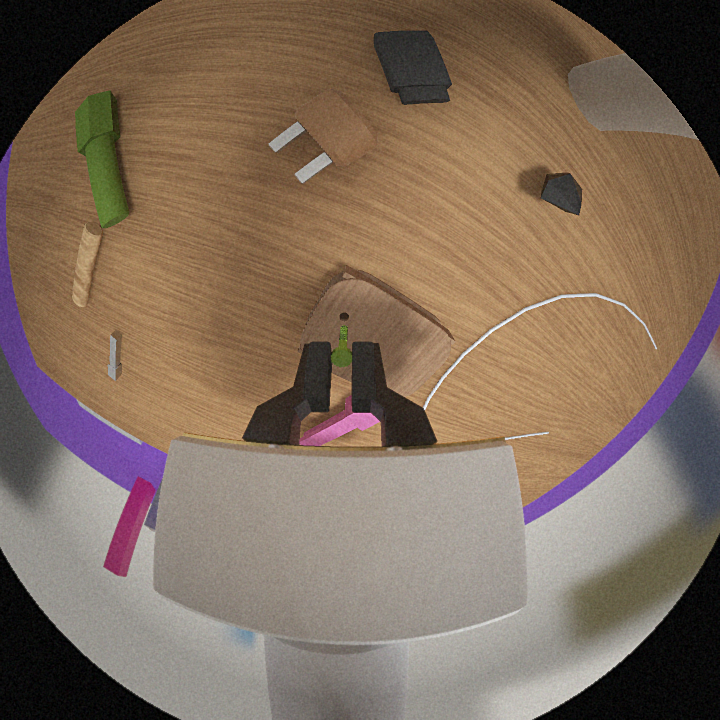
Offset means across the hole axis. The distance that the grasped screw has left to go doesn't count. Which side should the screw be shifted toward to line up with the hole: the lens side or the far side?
the lens side
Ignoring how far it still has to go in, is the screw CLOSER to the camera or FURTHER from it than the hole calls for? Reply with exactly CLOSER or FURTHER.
FURTHER
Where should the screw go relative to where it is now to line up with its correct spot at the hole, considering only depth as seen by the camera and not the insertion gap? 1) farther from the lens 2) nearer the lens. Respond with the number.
2
